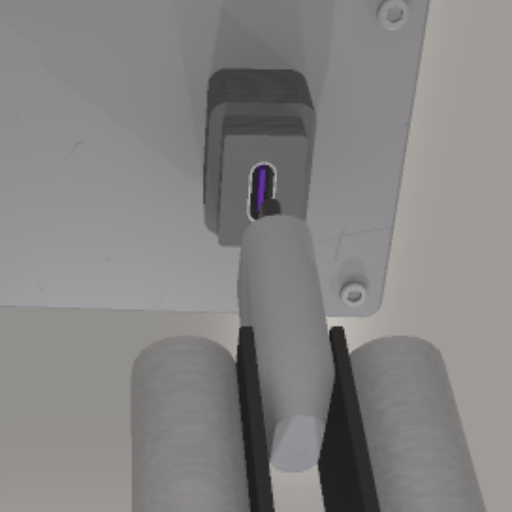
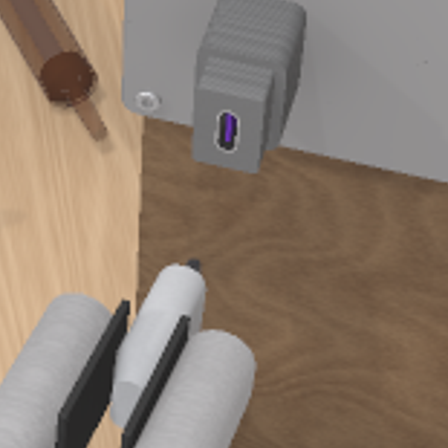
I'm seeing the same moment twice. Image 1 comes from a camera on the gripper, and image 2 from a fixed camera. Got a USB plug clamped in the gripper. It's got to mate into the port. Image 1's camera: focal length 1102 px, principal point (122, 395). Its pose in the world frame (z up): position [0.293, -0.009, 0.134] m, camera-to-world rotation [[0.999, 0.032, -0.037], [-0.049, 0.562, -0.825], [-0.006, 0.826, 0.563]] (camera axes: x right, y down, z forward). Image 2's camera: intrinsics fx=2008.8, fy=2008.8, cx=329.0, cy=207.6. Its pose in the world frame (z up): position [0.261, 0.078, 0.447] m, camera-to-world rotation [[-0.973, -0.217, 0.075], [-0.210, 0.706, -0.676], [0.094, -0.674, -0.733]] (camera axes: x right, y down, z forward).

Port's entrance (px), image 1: (261, 193)
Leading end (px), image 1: (267, 223)
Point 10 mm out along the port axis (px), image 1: (265, 222)
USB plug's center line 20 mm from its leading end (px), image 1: (283, 338)
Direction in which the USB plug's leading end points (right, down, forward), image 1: [0.00, -0.74, 0.67]
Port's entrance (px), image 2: (227, 131)
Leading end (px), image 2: (192, 277)
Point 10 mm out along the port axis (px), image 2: (212, 172)
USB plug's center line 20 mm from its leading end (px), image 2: (157, 346)
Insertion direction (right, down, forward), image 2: [0.21, -0.71, 0.68]
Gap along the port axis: 0.0271 m
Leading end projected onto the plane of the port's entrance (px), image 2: (232, 164)
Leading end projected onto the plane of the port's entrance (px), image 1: (256, 142)
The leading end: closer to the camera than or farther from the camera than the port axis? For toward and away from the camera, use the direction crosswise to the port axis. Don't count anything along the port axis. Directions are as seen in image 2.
Farther
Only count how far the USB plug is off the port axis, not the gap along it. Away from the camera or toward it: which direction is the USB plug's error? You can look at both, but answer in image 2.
Away from the camera.
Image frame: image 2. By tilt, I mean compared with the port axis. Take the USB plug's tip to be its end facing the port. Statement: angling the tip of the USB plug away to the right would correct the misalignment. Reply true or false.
false
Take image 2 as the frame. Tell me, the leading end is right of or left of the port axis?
Right
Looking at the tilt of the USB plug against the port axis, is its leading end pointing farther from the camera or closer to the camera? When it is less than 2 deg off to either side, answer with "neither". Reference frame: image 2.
Farther
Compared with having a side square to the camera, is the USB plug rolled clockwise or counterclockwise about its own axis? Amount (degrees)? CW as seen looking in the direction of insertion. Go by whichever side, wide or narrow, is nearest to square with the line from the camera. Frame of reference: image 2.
15.6 deg counterclockwise
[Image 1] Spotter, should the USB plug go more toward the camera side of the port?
No
